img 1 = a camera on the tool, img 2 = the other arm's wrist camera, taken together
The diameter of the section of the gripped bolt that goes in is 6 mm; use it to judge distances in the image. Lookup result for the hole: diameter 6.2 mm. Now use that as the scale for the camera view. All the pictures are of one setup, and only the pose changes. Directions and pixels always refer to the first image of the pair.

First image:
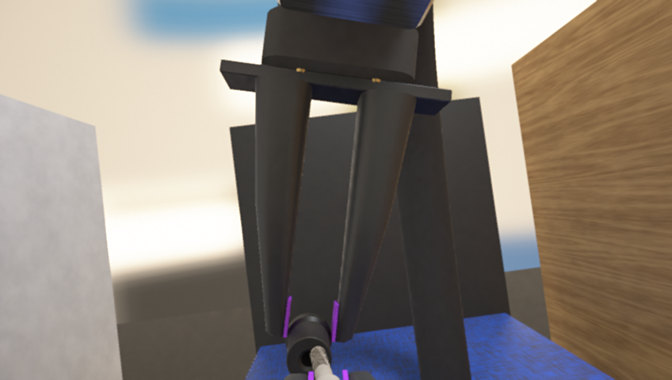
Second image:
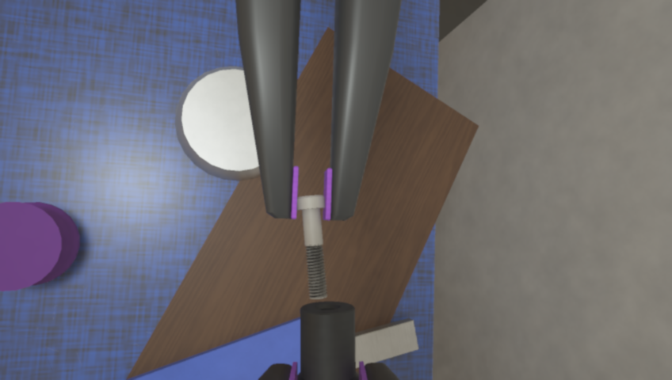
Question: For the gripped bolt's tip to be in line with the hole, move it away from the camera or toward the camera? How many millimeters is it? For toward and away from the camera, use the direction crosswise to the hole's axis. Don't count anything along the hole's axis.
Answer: 4 mm away
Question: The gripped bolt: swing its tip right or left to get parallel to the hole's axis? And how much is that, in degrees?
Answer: 4.4° right
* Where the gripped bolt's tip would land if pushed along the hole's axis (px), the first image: (317, 350)
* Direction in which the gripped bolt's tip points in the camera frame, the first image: [-0.15, 0.04, 0.99]

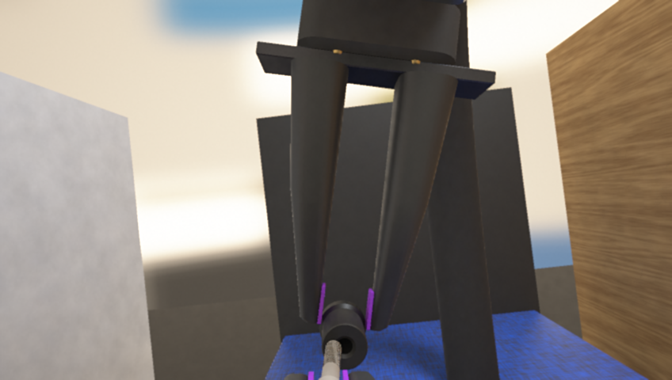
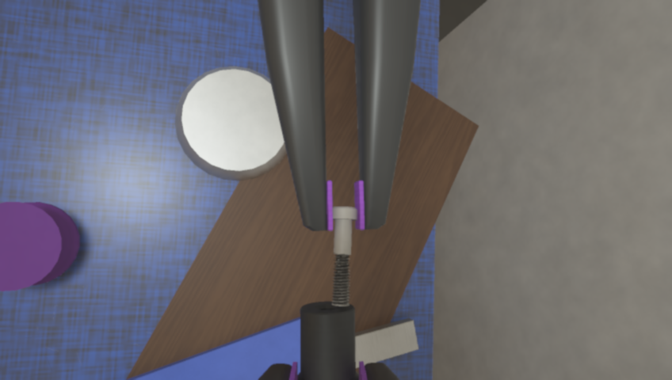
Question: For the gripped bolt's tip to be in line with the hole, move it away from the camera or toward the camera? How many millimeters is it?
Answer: 0 mm
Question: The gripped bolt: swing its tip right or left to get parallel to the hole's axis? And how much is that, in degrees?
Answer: 3.7° left
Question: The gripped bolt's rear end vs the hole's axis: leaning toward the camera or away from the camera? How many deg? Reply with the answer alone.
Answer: 4.0° away
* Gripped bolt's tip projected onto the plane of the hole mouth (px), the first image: (333, 347)
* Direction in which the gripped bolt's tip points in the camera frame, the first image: [0.04, -0.05, 1.00]

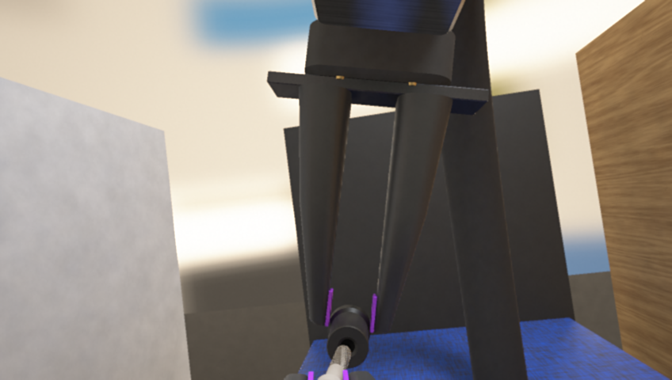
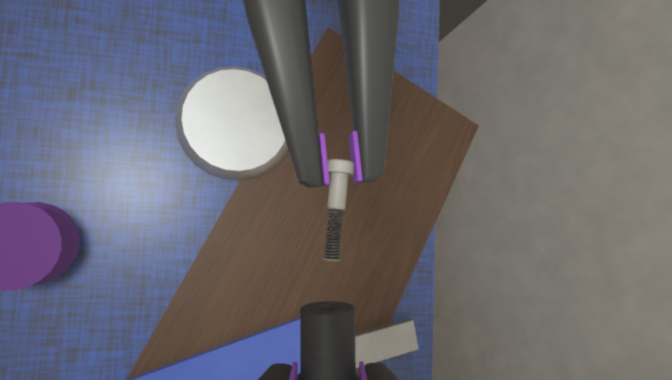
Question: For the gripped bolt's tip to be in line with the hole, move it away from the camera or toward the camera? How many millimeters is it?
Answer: 3 mm away
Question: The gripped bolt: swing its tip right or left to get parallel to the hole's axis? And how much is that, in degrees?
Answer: 6.0° left
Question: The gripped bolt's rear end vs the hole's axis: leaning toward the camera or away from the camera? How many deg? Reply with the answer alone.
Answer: 0.9° away
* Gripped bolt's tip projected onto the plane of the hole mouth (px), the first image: (345, 338)
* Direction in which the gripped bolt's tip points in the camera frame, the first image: [0.17, 0.03, 0.99]
